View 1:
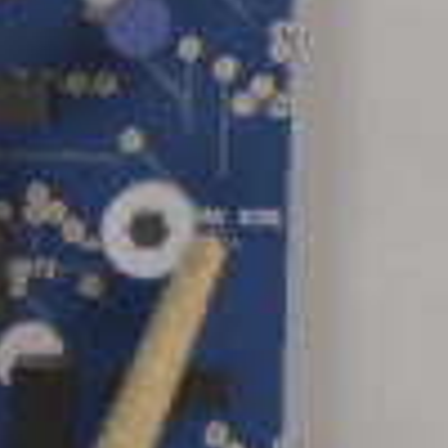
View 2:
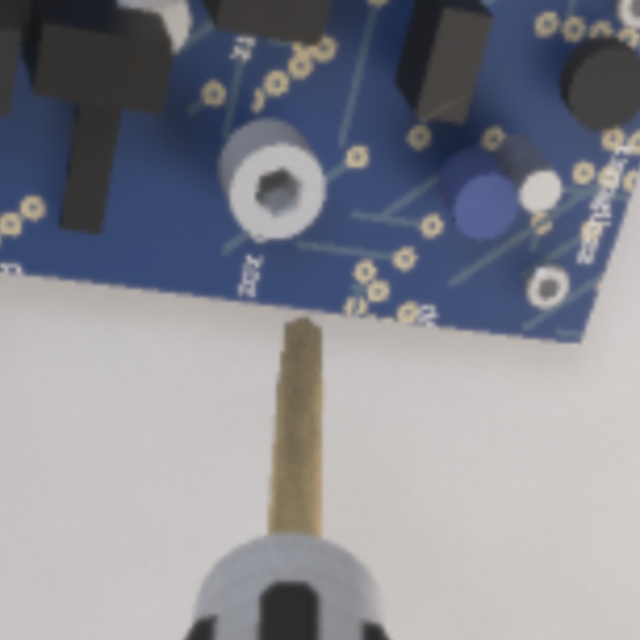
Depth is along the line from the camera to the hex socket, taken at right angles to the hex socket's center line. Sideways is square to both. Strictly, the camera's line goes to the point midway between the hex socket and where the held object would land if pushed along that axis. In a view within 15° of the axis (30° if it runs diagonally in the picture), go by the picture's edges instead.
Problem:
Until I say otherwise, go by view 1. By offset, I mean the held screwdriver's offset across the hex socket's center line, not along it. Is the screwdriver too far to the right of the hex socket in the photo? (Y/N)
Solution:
Y

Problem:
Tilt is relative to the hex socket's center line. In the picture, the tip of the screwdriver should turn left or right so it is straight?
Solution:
left

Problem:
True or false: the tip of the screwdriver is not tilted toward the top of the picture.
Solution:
False
